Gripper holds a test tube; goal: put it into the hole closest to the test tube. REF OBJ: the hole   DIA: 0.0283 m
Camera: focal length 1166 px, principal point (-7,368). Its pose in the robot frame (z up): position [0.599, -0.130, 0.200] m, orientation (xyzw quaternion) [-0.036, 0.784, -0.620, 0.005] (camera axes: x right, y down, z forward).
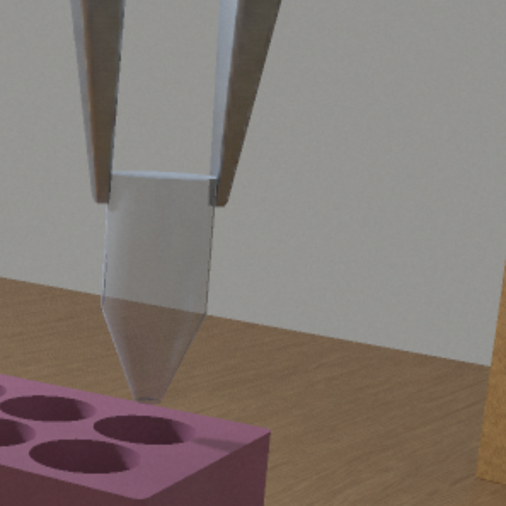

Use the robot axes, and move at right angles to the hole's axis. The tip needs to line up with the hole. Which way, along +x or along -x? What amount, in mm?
0.0 mm
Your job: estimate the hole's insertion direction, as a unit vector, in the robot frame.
[0.00, 0.00, -1.00]
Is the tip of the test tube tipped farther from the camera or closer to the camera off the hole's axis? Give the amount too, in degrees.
0°
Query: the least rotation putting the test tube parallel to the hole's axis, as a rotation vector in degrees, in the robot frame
[0, 0, 0]
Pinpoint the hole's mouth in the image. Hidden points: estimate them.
(145,429)
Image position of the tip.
(147,401)
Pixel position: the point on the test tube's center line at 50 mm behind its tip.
(160,215)
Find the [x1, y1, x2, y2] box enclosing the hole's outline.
[93, 415, 197, 444]
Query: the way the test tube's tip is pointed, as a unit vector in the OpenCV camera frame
[-0.04, 0.97, 0.23]
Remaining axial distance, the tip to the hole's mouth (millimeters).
7.9 mm
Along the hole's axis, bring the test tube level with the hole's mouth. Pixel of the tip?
(145,429)
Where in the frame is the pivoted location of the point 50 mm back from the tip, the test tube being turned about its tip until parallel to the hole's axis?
(160,215)
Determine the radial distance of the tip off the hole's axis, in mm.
0.0 mm
